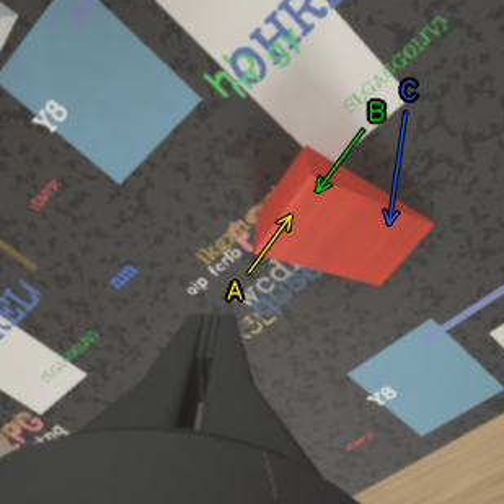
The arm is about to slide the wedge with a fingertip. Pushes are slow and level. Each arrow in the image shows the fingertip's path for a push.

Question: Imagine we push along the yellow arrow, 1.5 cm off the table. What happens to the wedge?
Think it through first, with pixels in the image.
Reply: The push goes from [248, 272] to [290, 215].
In the image, it goes mostly up.
The center of mass is at [329, 219].
The push's line passes left of the center of mass.
Pushing up, left of the center of mass, turns it clockwise.
Answer: It slides, and turns clockwise by about 30° (seen from above).
